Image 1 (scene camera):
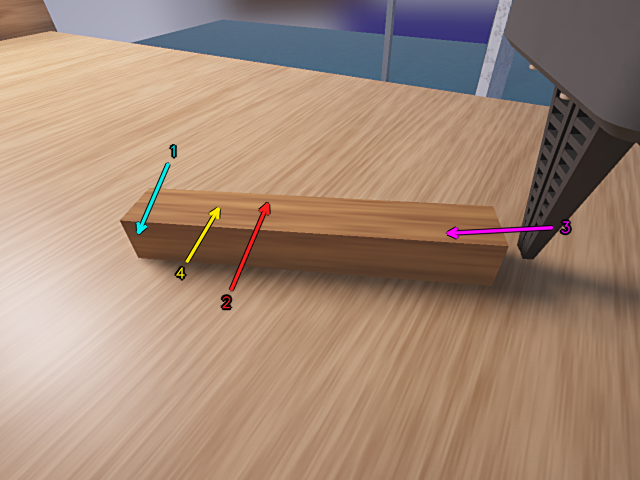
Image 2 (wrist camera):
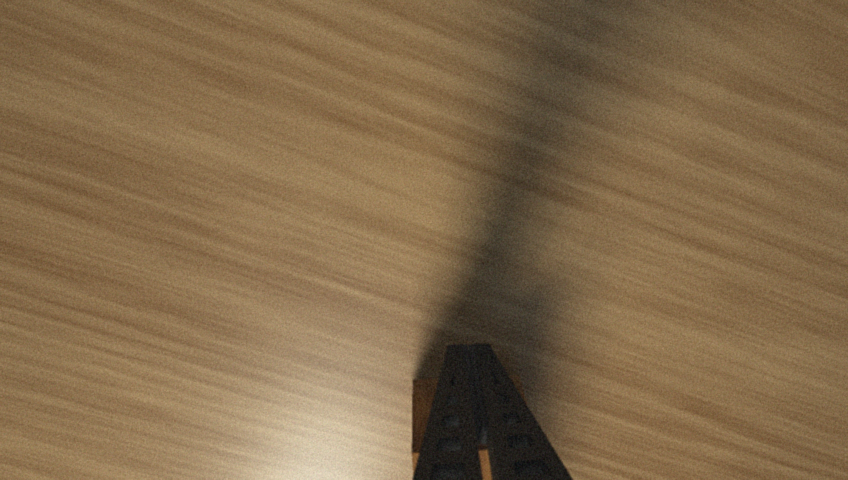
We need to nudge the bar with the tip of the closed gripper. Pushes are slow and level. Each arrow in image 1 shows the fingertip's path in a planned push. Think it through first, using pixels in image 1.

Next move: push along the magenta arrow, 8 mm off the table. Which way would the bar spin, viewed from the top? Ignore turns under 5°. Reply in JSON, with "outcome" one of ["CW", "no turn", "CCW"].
Center of mass: (307, 233)
Path: (551, 227) to (448, 233)
The line of the push goes through the center of mass.
That leaves almost no lever to turn it.
Answer: {"outcome": "no turn"}
